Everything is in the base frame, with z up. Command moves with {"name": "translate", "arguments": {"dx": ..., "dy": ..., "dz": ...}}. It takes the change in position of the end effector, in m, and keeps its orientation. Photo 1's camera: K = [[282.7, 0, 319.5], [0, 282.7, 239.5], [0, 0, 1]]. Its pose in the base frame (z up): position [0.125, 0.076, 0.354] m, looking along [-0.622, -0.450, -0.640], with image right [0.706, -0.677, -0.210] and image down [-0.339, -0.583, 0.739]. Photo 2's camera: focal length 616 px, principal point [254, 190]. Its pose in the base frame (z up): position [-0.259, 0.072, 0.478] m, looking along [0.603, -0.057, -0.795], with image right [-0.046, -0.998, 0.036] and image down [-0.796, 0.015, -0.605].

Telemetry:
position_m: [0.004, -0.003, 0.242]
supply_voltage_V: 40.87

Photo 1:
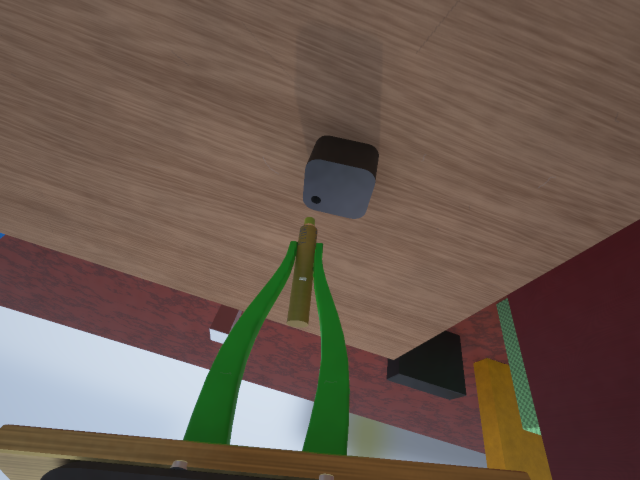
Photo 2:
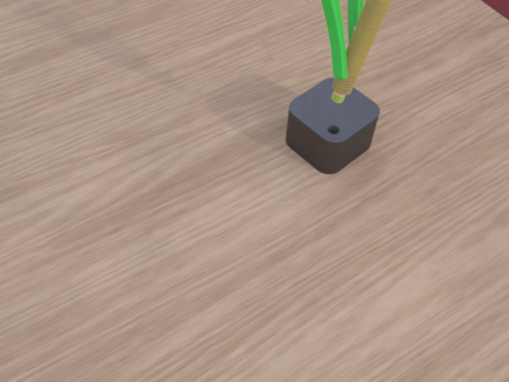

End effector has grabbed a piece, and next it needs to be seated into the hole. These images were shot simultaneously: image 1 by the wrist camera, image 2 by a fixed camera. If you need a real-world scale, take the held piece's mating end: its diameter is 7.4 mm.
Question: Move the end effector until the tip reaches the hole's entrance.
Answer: {"name": "translate", "arguments": {"dx": -0.003, "dy": -0.001, "dz": -0.024}}
